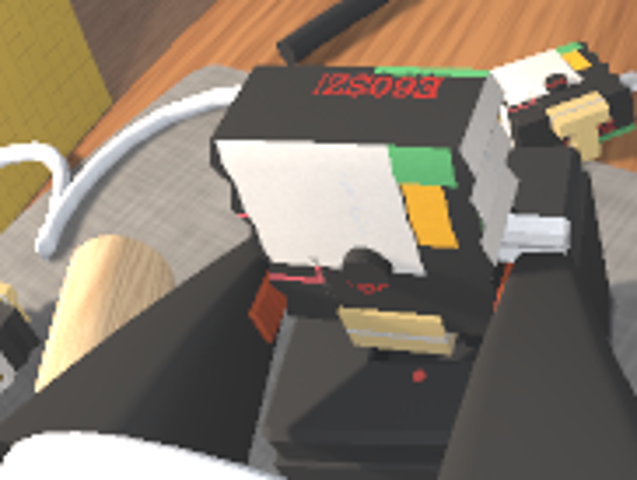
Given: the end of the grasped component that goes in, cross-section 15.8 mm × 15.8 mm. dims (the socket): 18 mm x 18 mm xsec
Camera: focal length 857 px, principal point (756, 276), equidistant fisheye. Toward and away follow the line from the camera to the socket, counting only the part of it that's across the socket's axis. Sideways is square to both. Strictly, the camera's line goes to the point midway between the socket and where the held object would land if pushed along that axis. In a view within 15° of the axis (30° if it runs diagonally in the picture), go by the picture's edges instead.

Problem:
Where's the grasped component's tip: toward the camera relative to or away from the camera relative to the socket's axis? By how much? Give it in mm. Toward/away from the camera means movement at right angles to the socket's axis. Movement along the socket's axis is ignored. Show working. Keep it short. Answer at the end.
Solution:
Tip at (415, 309), socket at (432, 313)
Gap along the axis ≈ 6.5 mm
Pushed straight in, it lands at (427, 334)
Its miss has a component of 17.3 px toward the camera
Scale that way ≈ 4.65 px/mm
Offset = 17.3 / 4.65 = 3.7 mm
Final answer: toward, 3.7 mm

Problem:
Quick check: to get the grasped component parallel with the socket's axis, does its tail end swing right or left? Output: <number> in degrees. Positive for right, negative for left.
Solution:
-2

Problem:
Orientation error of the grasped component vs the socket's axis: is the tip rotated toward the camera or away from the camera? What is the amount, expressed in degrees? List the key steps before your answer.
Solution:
If it were straight, the grasped component would be seen about 43° from end-on
It's seen about 39° from end-on
Its tail end leans 43 - 39 = 4° toward the camera, so its tip points away from the camera
Final answer: away, 4 degrees
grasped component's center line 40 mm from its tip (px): (349, 111)
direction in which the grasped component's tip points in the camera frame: [-0.09, 0.61, 0.78]
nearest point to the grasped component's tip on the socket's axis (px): (421, 287)
